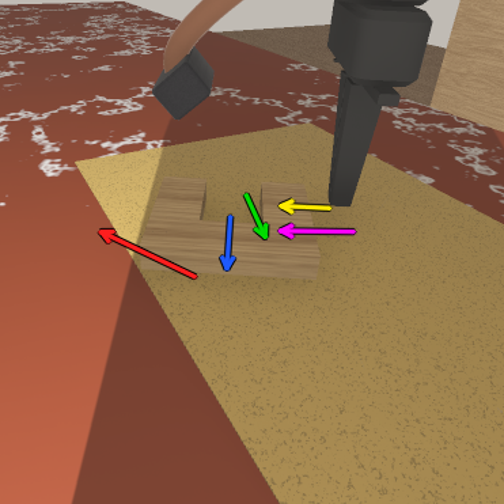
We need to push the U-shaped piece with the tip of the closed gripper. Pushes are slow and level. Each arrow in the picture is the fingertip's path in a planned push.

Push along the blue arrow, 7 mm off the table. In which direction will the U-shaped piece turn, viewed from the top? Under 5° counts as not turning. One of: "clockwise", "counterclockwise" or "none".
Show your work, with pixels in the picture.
The push goes from (230, 216) to (226, 268).
In the picture, it goes mostly down.
The center of mass is at (231, 226).
The push's line passes through the center of mass.
Pushing down, through the center of mass, slides it with almost no turn.
Answer: none
